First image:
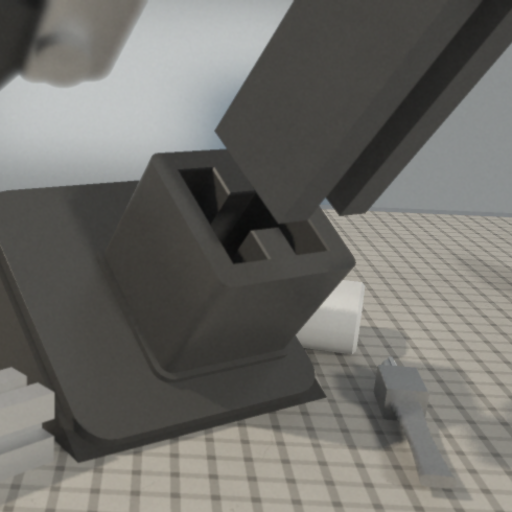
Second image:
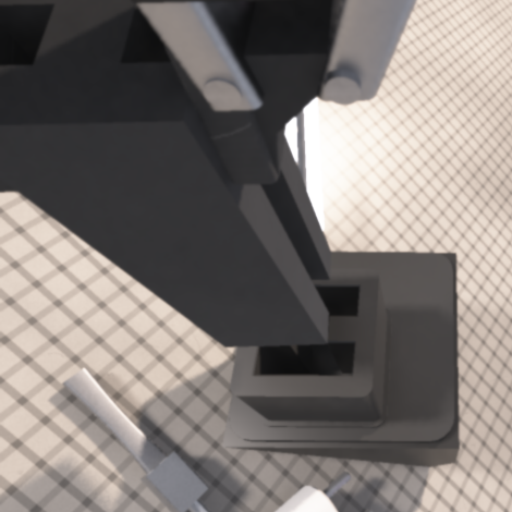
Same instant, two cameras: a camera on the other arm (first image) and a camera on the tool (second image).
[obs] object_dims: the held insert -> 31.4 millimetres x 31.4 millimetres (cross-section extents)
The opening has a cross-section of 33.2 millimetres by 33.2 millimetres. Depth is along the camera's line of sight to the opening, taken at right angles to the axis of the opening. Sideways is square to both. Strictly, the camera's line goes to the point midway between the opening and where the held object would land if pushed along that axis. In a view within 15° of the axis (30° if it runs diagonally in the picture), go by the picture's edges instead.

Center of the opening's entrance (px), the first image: [254, 210]
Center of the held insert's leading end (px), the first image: [290, 172]
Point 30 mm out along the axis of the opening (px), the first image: [307, 129]
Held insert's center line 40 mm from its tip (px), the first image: [385, 42]
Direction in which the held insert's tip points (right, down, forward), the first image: [-0.38, 0.60, 0.70]
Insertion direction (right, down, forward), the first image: [-0.33, 0.58, 0.74]
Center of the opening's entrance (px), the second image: [308, 328]
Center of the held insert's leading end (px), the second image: [280, 297]
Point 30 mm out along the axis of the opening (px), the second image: [288, 293]
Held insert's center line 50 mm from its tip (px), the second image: [228, 226]
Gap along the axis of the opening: 20.3 mm
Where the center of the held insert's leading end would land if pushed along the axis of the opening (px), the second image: [294, 320]
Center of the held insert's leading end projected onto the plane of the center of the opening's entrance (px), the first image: [254, 225]
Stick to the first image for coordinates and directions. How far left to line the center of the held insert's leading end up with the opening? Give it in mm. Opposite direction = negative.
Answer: 2.5
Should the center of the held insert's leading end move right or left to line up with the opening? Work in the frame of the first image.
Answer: Left
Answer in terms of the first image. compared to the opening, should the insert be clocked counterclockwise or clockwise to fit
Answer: clockwise
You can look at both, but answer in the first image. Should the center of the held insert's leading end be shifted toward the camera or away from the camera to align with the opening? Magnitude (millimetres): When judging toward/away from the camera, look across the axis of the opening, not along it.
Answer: Away, 5.5 mm
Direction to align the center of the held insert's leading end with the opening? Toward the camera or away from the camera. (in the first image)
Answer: Away
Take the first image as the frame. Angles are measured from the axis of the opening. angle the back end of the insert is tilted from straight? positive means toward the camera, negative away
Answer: -3.3°
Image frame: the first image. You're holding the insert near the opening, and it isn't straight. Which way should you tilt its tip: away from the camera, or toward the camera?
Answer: away
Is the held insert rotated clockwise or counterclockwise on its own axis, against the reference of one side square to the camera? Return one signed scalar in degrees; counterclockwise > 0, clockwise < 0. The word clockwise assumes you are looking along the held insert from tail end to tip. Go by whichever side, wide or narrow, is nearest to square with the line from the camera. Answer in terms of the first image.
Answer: -32.6
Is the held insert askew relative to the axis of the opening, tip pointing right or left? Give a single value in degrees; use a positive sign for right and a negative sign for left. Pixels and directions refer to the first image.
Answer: -1.9
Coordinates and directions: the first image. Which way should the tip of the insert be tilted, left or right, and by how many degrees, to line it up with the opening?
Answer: Right, 1.9 degrees
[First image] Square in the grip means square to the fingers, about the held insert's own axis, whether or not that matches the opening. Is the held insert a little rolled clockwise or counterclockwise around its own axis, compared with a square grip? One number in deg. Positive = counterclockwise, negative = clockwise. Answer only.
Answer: 0.0
